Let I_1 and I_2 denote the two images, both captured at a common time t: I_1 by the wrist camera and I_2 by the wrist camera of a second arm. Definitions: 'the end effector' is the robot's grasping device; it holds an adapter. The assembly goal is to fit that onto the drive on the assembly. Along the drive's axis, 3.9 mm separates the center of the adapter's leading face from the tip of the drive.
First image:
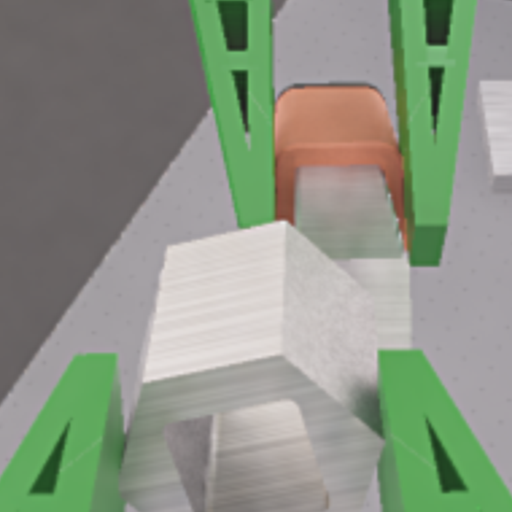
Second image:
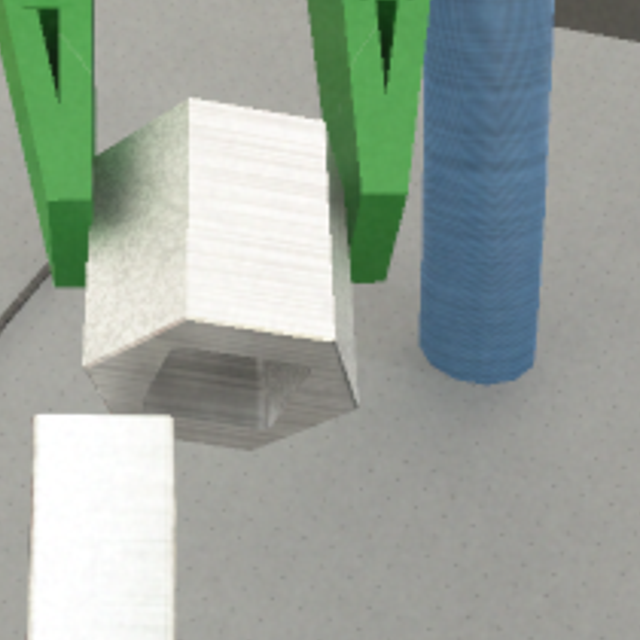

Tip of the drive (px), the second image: [104, 431]

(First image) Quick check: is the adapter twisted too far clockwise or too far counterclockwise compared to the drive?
counterclockwise

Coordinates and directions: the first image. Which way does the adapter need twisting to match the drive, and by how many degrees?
Clockwise, 14°
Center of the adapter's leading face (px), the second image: [222, 390]
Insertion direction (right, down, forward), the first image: [0.10, -0.13, 0.99]

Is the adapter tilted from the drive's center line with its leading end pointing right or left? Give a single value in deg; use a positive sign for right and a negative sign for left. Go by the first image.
+1
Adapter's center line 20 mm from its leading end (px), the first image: [248, 439]
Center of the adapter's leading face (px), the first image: [256, 320]

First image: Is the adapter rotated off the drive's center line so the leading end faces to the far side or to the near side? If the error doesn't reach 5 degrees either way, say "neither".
Near side

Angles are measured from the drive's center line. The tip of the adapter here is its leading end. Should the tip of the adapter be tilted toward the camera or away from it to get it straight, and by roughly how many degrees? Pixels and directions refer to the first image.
Away from the camera, 14°
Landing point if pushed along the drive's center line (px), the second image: [222, 431]
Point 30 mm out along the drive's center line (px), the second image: [108, 134]
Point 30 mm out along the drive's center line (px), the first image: [368, 430]
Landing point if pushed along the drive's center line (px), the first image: [257, 308]

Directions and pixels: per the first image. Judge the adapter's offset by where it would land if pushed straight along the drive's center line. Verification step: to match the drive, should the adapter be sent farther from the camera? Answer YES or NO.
YES

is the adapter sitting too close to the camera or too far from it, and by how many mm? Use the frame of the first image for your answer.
too close to the camera, 0.7 mm
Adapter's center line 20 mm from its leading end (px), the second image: [221, 212]

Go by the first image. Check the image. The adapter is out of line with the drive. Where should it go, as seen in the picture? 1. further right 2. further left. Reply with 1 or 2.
1

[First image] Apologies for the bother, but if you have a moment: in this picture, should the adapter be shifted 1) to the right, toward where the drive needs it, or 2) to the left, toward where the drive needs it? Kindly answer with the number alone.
1
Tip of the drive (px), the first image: [353, 313]

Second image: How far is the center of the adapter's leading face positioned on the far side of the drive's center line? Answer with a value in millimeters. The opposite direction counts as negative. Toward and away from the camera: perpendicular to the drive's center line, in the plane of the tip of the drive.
-0.6
